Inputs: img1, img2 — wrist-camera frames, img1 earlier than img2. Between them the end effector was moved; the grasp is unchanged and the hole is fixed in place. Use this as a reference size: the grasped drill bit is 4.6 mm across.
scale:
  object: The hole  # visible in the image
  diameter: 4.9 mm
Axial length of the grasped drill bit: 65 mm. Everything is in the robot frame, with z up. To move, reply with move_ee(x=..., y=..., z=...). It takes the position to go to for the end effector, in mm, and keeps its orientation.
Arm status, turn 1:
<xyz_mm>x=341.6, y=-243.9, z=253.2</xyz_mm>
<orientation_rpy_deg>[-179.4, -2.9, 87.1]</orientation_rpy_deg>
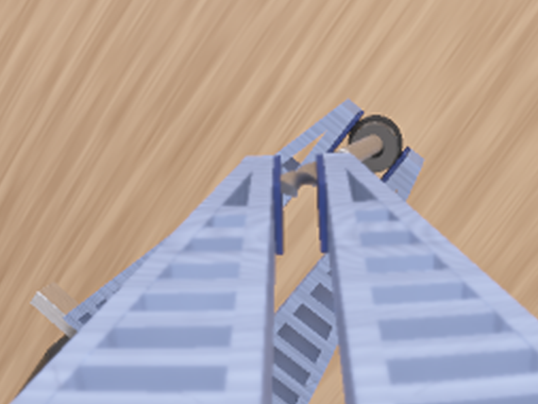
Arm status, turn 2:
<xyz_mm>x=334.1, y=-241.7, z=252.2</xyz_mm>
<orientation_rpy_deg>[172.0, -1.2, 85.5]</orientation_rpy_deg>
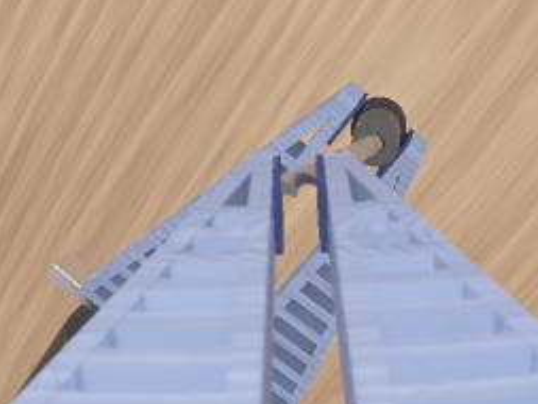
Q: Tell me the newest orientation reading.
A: [172.0, -1.2, 85.5]
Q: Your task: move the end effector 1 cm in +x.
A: move_ee(x=344.1, y=-241.7, z=252.2)
